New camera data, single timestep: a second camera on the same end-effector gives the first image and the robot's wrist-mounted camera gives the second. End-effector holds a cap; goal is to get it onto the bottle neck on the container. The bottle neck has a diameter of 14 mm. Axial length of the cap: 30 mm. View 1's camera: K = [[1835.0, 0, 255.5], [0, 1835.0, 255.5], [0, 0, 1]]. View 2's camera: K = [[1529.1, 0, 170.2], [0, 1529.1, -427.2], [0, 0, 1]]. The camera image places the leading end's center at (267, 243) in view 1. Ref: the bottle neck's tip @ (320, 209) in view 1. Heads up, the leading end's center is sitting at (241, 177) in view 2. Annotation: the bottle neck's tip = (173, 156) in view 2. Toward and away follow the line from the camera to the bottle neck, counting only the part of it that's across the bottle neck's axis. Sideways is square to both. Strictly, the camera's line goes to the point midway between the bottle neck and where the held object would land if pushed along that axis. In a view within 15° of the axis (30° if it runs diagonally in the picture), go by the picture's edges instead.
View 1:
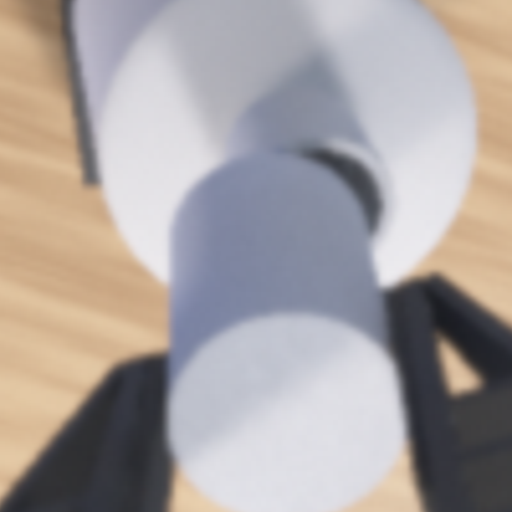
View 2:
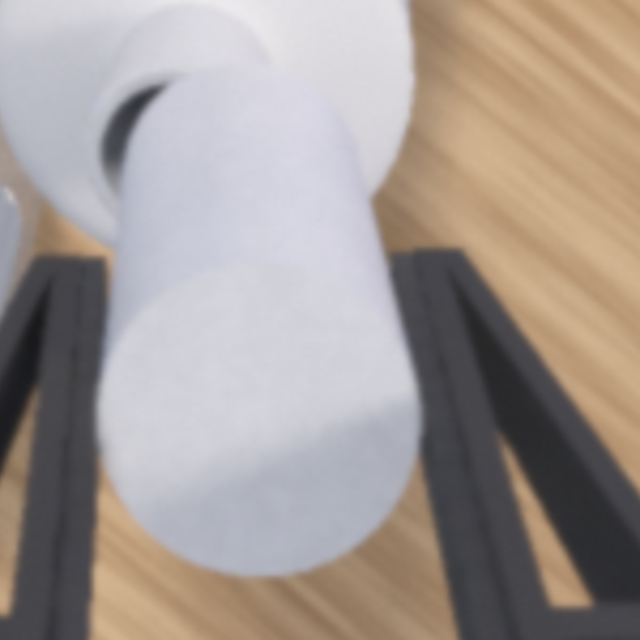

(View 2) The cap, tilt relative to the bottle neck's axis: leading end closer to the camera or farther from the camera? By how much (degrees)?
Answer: 2.7° farther

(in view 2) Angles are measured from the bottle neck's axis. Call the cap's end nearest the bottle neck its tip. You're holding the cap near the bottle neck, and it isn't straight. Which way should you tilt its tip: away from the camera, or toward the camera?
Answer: toward

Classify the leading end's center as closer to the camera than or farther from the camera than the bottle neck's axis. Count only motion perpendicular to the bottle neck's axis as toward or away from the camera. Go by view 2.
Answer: closer

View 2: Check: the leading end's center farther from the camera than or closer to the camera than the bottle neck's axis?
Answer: closer

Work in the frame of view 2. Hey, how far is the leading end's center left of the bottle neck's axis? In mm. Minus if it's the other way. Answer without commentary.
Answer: -5.3

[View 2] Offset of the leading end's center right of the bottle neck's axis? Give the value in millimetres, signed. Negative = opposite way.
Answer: 5.3
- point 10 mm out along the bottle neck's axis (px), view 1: (340, 252)
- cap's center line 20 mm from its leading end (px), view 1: (280, 354)
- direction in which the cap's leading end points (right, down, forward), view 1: [-0.04, -0.44, 0.90]
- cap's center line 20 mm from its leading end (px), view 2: (251, 322)
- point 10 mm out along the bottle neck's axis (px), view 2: (156, 220)
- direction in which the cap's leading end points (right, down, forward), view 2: [0.02, -0.05, 1.00]
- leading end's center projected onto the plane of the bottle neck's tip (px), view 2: (245, 157)
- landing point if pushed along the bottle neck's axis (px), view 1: (262, 230)
